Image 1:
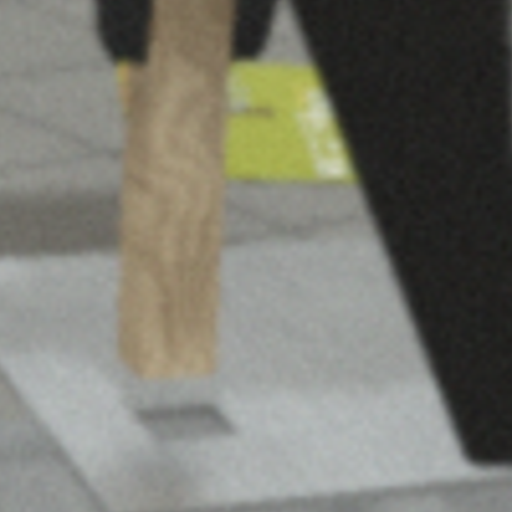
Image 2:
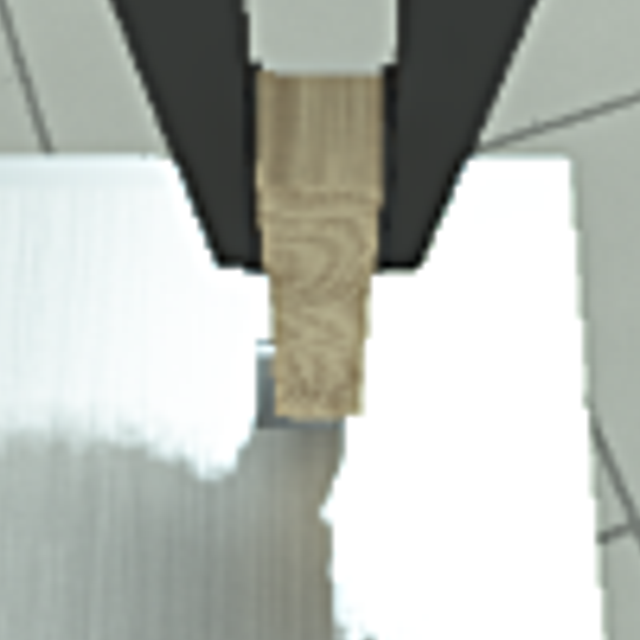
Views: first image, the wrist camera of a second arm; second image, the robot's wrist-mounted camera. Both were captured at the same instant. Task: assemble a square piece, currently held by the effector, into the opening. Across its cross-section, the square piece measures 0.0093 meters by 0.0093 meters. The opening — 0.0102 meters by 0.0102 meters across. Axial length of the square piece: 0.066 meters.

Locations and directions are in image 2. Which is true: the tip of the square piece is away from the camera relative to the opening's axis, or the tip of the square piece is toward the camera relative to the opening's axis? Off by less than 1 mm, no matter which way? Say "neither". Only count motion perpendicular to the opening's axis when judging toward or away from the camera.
Toward

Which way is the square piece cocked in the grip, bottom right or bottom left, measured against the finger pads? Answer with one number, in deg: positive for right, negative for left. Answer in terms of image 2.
0

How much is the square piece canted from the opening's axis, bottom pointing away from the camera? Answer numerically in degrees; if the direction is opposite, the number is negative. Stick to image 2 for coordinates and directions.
3

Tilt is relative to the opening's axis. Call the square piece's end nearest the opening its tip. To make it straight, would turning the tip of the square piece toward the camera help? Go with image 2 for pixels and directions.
Yes

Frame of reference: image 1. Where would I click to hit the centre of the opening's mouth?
x=186, y=422

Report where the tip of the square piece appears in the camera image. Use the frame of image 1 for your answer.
x=165, y=365

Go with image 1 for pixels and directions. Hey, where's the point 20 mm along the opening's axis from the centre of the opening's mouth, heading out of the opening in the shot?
x=195, y=263

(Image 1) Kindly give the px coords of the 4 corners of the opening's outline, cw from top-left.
x=132, y=410, x=213, y=403, x=241, y=434, x=158, y=442

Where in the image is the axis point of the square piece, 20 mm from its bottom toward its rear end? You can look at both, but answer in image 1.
x=172, y=202

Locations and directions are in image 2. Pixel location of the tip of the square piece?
x=321, y=375

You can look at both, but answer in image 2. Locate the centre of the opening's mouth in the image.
x=299, y=383

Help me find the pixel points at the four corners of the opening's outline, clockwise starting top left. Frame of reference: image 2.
x=253, y=339, x=344, y=340, x=345, y=427, x=252, y=427

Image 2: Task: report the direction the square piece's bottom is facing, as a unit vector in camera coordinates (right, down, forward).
[0.00, 0.44, 0.90]

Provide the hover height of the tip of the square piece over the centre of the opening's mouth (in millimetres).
7

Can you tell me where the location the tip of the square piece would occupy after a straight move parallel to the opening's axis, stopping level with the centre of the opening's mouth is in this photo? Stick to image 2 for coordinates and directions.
x=320, y=396

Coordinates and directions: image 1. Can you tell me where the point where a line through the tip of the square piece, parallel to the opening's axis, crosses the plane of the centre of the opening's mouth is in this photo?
x=162, y=419
